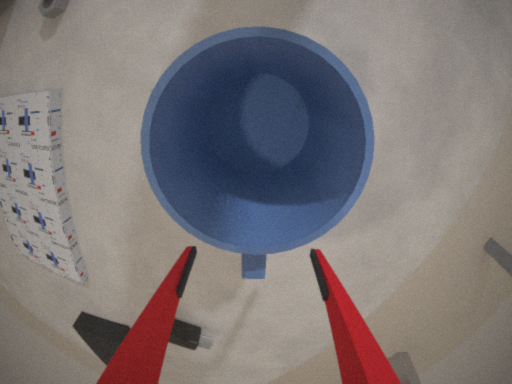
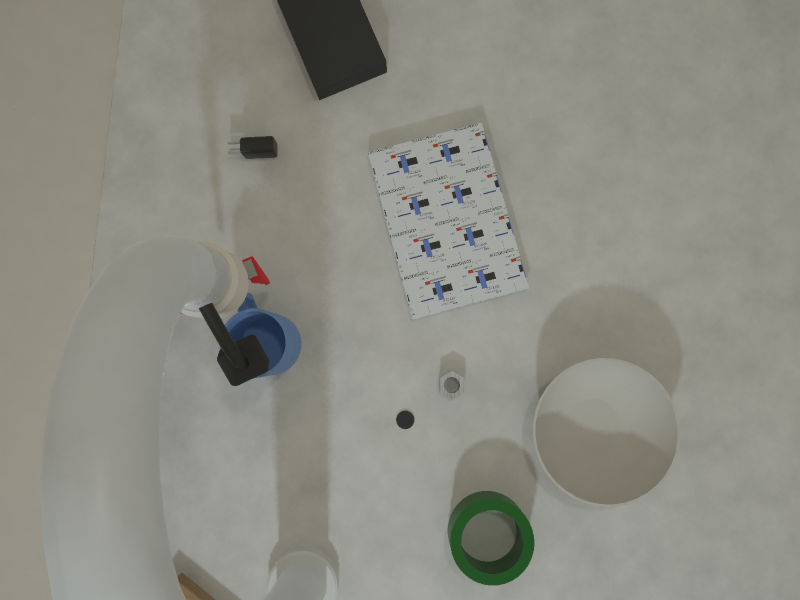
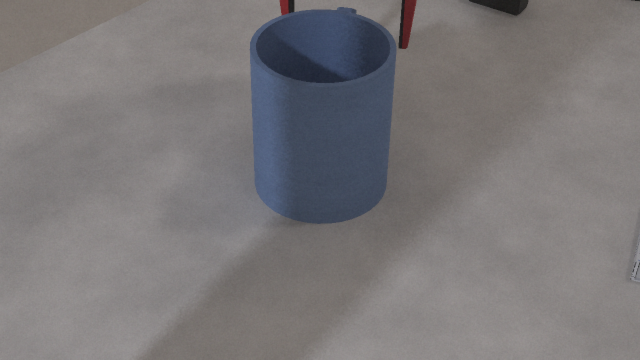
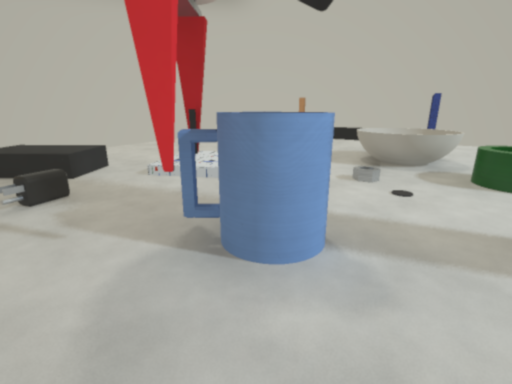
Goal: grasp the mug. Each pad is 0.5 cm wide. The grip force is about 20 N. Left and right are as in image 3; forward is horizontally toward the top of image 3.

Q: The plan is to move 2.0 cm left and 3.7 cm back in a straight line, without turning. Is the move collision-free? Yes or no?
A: No
